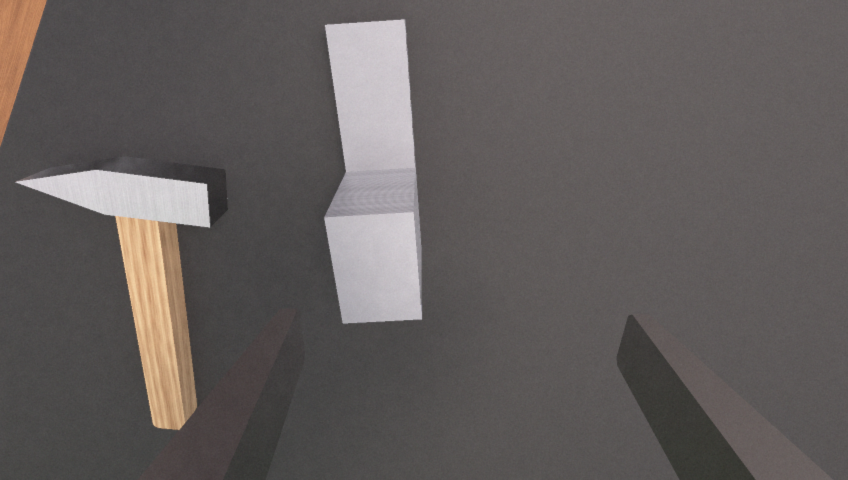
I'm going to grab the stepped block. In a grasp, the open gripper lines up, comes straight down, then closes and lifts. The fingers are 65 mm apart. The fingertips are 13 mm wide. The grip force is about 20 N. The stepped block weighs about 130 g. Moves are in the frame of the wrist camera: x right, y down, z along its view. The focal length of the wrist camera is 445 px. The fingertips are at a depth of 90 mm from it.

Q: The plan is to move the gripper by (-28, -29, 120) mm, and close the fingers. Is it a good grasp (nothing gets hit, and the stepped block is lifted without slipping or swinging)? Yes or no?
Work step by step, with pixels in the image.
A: Open fingertips: (312, 218) and (450, 221)
Their height above the table: 34 mm
Way in: clear.
The fingers overlap it by 34 mm from their tips.
Width at the pads: 35 mm
Once gripped, the pads press on it about 5° from head-on.
Weight: about 130 g
Center of mass: (380, 211), 2 mm horizontally from the middle of where it's gripped
The pads can hold that.
Answer: Yes
